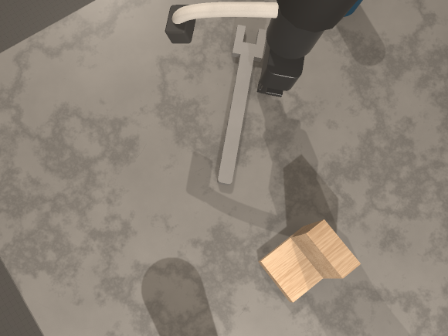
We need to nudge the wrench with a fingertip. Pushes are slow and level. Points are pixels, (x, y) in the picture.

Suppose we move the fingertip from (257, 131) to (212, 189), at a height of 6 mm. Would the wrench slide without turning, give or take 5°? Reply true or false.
false
